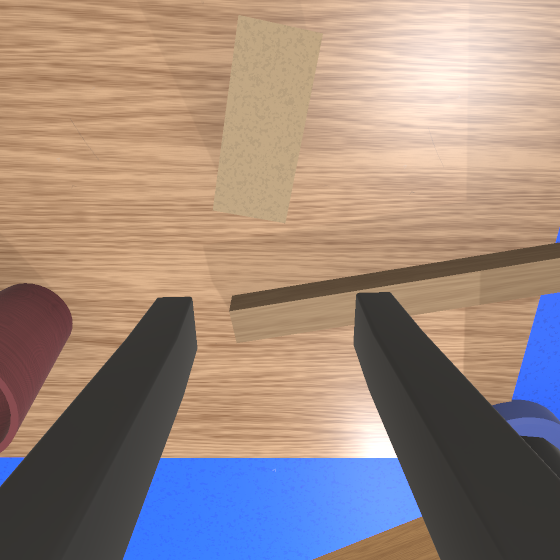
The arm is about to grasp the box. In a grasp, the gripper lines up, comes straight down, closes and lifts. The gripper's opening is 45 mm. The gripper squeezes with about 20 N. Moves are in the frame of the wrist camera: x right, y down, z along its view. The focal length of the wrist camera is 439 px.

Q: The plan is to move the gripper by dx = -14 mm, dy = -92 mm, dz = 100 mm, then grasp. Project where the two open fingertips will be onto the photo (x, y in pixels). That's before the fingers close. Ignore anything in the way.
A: (204, 124) and (293, 122)

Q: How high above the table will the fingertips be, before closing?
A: 16 mm

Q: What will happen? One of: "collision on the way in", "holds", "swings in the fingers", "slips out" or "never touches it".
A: collision on the way in
